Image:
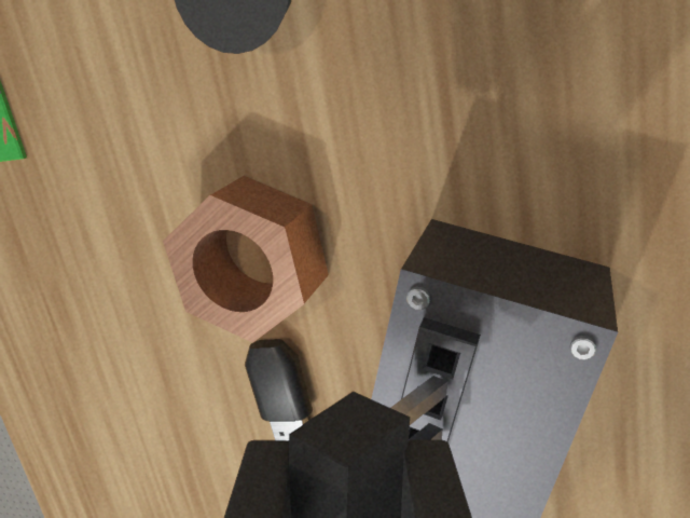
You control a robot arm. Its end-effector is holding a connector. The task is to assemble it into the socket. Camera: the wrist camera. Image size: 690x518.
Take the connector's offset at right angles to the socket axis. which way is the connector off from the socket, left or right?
right
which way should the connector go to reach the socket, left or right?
left
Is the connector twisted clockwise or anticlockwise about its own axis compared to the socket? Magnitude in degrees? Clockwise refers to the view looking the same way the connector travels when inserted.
anticlockwise, 9.4 deg
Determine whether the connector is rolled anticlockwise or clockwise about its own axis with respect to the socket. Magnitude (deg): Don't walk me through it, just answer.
anticlockwise, 9.4 deg
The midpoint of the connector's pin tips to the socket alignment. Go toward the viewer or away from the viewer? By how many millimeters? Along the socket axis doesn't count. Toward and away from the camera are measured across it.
toward, 0.5 mm
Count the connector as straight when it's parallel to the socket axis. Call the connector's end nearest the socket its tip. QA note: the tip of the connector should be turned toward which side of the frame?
Left
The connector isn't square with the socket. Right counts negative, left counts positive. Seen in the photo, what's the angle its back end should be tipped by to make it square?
-20.8°
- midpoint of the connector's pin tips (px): [435, 432]
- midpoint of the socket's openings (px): [429, 403]
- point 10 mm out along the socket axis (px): [420, 429]
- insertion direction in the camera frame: [0.31, -0.39, 0.87]
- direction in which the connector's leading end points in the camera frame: [0.62, -0.27, 0.74]
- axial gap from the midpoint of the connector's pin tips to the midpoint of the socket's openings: 8.8 mm
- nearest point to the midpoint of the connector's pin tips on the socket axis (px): [421, 425]
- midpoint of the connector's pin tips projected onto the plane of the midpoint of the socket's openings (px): [442, 409]
